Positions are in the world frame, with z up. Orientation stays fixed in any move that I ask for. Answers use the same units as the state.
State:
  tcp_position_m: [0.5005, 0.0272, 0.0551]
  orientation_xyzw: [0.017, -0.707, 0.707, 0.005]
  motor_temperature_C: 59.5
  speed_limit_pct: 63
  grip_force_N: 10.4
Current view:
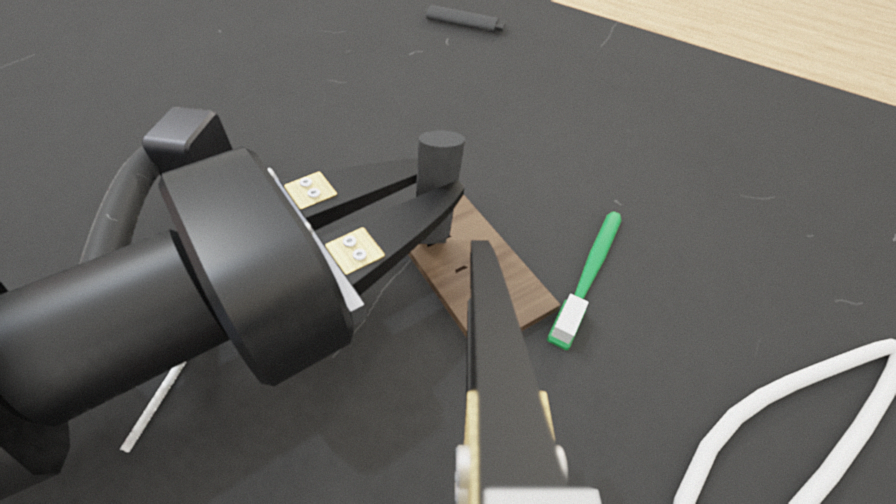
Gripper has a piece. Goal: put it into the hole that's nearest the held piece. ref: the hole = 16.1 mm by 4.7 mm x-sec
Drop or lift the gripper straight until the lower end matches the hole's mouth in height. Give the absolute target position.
[0.5005, 0.0272, 0.0546]
